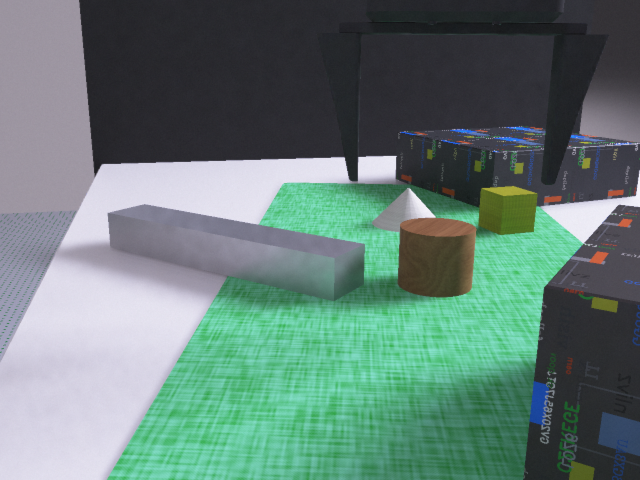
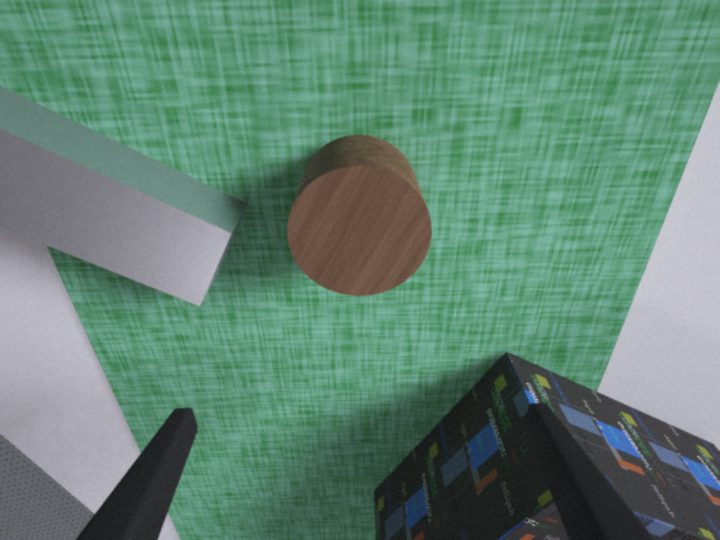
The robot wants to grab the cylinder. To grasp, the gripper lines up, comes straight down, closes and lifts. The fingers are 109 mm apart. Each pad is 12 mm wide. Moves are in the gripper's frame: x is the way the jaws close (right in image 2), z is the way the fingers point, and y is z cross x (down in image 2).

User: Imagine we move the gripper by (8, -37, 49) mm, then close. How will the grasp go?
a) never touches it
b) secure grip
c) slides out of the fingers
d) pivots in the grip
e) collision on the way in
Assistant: b

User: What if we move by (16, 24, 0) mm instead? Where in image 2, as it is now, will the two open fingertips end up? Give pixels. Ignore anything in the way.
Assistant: (253, 462) and (557, 458)

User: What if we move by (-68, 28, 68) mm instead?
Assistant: (115, 345) and (332, 343)

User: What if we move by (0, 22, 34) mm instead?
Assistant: (232, 386) and (488, 383)
